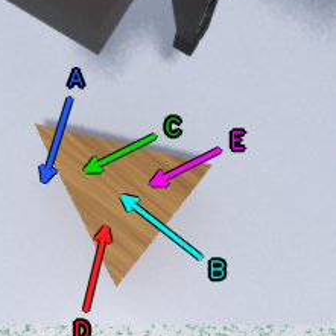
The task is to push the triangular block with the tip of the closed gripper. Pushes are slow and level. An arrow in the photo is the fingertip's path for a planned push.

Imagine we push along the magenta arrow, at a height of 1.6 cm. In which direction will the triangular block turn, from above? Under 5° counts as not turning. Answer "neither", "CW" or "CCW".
CW
